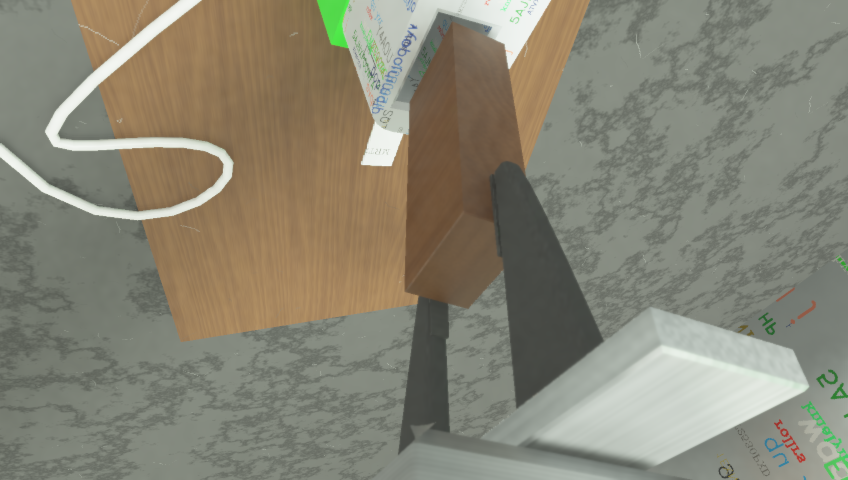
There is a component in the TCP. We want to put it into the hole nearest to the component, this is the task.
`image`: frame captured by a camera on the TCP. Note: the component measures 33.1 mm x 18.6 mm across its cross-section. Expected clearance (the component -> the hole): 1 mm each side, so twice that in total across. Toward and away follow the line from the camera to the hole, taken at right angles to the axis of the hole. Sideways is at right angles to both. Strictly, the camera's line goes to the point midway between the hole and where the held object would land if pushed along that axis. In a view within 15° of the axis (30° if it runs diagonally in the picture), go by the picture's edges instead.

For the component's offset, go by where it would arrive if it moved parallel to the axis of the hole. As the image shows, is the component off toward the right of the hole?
Yes
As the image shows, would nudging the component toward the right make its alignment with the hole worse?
Yes
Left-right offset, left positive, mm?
-2.4 mm
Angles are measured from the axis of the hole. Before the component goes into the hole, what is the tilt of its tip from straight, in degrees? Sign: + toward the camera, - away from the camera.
-10°
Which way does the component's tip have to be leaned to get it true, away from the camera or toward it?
Toward
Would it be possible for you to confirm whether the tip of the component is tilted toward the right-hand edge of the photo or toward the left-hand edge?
It is tilted toward the right-hand edge.
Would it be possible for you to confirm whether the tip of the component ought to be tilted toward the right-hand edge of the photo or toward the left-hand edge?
It ought to be tilted toward the left-hand edge.
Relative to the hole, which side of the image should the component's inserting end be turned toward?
Left
